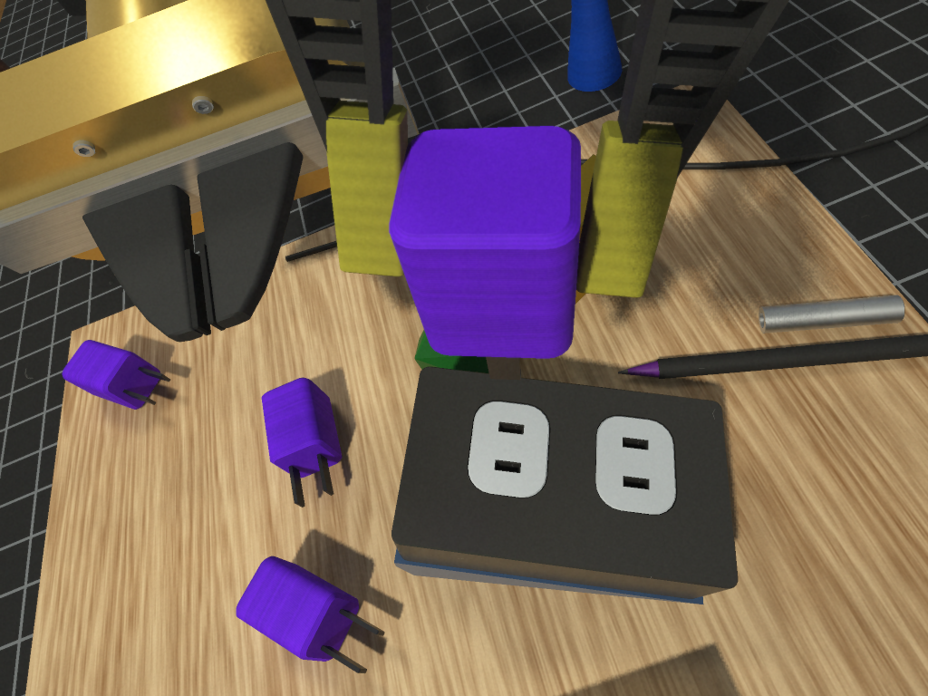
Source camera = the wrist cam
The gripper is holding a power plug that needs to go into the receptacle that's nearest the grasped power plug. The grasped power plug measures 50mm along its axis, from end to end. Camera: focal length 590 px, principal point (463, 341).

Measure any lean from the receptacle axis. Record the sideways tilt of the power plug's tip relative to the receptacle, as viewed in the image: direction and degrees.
Right, 8°
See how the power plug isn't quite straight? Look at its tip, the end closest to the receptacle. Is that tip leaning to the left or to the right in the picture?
Right
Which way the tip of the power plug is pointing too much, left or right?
It points too much to the right.
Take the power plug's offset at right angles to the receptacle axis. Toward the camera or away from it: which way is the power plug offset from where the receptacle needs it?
Toward
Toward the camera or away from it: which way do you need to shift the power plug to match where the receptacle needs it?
Away
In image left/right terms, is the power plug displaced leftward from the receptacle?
Yes
